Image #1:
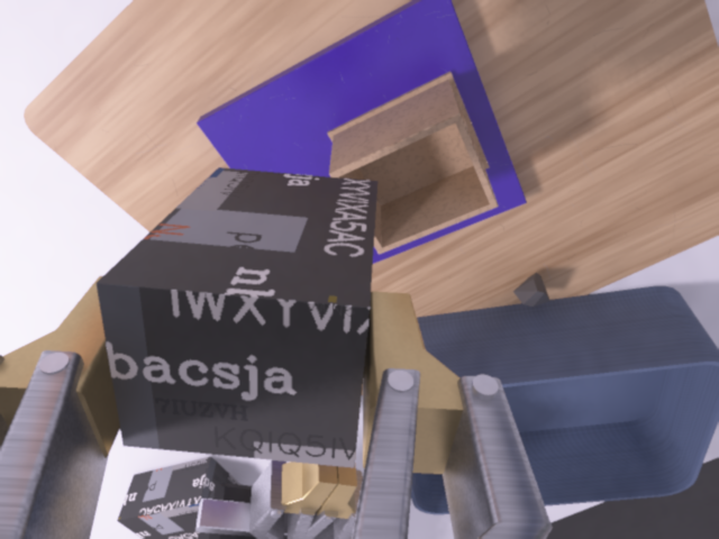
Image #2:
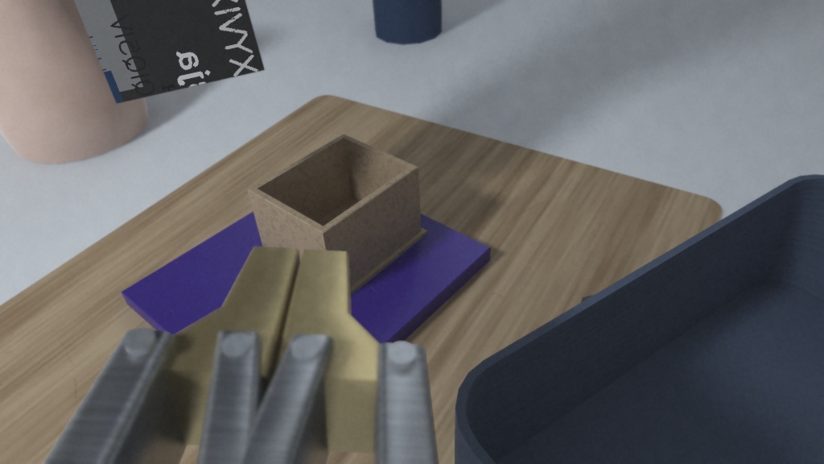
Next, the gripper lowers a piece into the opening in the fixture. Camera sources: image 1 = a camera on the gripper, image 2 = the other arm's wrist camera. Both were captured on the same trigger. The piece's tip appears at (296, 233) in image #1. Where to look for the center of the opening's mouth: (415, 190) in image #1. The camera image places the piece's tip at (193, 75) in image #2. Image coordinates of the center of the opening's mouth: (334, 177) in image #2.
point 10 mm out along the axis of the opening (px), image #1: (417, 203)
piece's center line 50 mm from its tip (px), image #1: (263, 313)
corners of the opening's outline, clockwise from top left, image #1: (338, 176), (455, 123), (490, 204), (382, 247)
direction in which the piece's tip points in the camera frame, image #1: [0.05, -0.44, 0.90]
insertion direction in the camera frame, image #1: [0.01, -0.63, 0.78]
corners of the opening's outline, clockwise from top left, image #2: (257, 188), (343, 137), (409, 167), (323, 226)
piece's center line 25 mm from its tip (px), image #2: (169, 2)
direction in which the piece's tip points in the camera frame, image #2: [0.16, 0.86, 0.48]
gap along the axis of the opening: 49.2 mm
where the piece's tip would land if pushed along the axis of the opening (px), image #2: (226, 186)
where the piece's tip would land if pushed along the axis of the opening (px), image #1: (309, 160)

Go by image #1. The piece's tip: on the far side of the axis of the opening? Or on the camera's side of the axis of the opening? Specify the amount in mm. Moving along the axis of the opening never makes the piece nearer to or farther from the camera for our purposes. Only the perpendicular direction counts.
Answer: camera's side, 13.2 mm

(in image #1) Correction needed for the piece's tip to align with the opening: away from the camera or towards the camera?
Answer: away

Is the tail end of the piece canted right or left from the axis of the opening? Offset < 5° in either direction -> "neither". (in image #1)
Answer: neither

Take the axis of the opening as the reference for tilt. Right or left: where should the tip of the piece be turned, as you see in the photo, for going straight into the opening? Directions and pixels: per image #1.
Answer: left

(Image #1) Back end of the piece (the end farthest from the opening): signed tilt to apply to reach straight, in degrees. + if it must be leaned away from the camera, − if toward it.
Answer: 13°

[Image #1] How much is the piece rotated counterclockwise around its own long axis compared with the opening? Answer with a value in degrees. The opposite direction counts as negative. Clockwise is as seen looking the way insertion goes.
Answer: -31

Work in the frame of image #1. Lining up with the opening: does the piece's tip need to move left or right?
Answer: right

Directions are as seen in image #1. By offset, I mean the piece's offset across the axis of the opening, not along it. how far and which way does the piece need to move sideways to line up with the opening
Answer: 42.5 mm right

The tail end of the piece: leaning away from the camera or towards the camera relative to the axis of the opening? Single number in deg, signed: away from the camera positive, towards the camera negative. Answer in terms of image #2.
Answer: +12

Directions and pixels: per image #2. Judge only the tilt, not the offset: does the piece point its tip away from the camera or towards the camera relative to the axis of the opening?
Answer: towards
